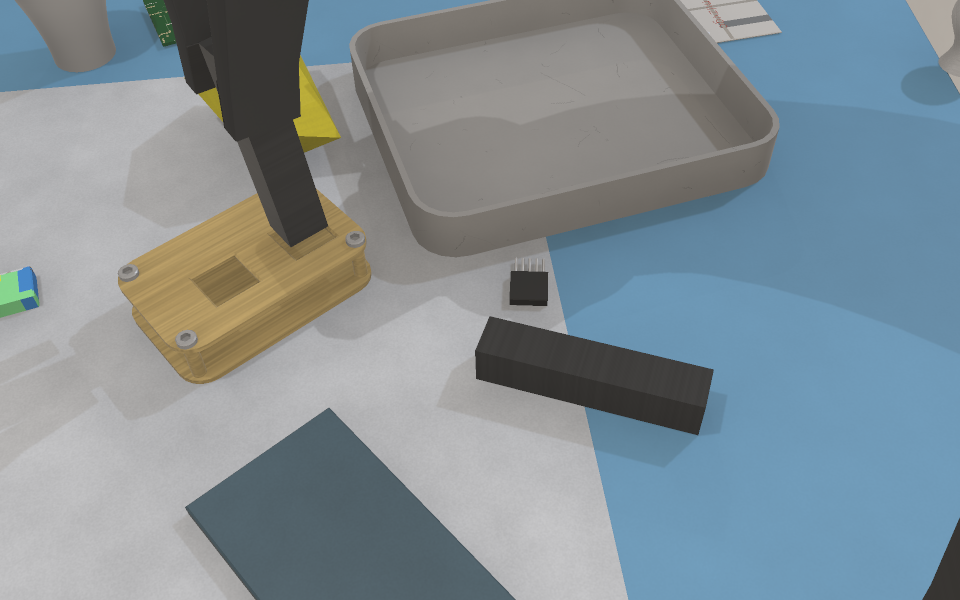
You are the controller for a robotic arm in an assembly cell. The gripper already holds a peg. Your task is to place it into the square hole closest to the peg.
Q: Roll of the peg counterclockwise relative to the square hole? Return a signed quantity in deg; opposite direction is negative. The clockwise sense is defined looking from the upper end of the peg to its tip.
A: -4
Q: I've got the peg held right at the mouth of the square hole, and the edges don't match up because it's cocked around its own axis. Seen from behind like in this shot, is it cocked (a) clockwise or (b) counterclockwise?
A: a
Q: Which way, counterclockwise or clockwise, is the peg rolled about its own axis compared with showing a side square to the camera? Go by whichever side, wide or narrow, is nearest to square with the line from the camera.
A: counterclockwise
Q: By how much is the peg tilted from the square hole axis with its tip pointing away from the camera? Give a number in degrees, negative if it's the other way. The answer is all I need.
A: -4
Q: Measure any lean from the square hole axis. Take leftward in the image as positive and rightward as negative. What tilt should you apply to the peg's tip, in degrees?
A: 6°
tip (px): x=299, y=226
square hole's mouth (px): x=302, y=234
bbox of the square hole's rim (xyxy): [269, 211, 336, 258]
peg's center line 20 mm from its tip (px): x=283, y=182
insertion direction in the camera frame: [0.02, 0.66, 0.75]
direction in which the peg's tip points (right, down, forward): [0.13, 0.68, 0.72]
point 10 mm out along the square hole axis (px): x=298, y=214
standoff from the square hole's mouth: 5 mm
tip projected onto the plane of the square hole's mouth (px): x=301, y=235
